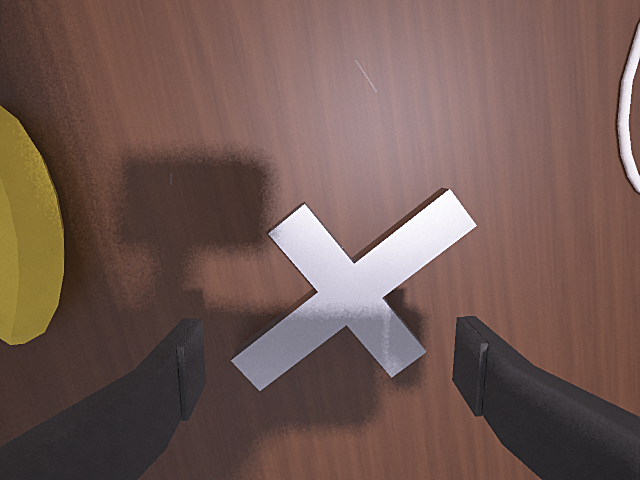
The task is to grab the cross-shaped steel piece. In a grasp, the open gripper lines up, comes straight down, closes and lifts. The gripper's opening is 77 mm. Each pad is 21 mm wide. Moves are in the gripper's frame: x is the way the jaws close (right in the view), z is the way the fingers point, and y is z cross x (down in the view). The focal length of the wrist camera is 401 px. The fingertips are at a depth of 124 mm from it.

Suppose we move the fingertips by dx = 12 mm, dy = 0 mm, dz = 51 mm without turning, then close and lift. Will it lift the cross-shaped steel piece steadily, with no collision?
Yes.

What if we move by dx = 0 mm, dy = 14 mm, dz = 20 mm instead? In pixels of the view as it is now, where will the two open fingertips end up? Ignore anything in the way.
(221, 361) and (431, 359)

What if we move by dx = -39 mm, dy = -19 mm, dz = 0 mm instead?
(66, 292) and (327, 290)

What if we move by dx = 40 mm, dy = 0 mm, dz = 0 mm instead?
(333, 350) and (579, 347)

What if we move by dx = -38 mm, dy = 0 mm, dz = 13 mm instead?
(100, 333) and (329, 331)

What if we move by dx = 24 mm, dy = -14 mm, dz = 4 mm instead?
(281, 301) and (526, 299)

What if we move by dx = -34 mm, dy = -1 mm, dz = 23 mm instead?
(125, 320) and (338, 318)

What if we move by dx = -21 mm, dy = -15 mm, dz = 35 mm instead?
(171, 271) and (371, 270)

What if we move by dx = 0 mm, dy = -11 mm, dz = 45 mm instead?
(230, 276) and (417, 274)
